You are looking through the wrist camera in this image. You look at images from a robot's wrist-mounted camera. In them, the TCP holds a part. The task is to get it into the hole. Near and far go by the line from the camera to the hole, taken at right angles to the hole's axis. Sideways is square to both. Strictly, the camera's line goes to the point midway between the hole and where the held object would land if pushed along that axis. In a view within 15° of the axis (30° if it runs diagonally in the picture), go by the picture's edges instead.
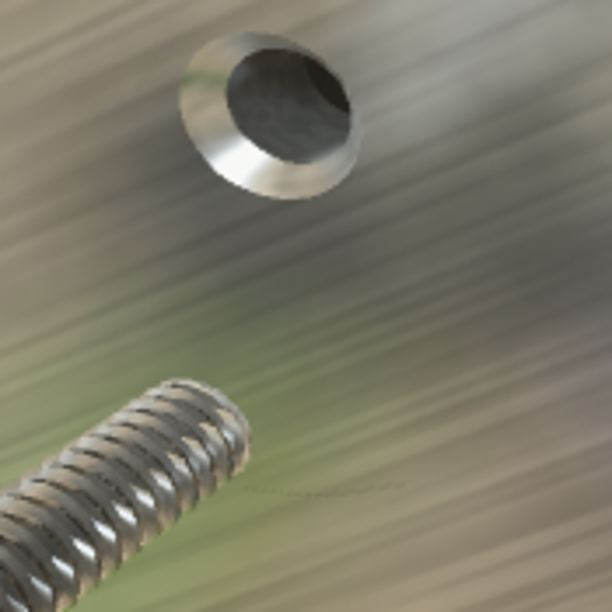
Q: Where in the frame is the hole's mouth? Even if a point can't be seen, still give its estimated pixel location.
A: (270, 117)
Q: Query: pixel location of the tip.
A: (202, 426)
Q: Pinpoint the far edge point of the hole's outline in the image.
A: (226, 149)
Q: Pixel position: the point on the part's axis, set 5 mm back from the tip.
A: (106, 497)
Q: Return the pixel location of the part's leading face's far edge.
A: (168, 449)
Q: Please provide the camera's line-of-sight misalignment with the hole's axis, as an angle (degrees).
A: 43°
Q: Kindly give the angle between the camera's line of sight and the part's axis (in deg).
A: 57°
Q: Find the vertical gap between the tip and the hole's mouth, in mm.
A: 9 mm
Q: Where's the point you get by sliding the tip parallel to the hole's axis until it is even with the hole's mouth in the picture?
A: (319, 327)
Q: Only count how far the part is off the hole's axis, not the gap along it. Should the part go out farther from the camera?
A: No
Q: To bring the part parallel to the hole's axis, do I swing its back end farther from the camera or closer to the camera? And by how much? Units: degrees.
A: Closer, 6°
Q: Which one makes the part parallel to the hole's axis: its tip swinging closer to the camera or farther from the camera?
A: Farther
